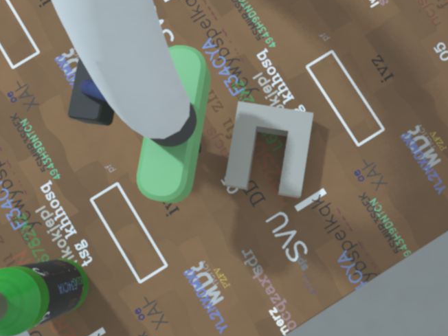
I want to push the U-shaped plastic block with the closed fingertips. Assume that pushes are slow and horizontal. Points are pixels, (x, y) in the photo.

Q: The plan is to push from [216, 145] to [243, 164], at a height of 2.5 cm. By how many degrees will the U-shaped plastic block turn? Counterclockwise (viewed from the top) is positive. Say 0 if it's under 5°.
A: 15

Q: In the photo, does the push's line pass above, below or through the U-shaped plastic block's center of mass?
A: Below it

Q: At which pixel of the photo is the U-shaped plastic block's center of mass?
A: [269, 145]

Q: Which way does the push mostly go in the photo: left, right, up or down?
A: right
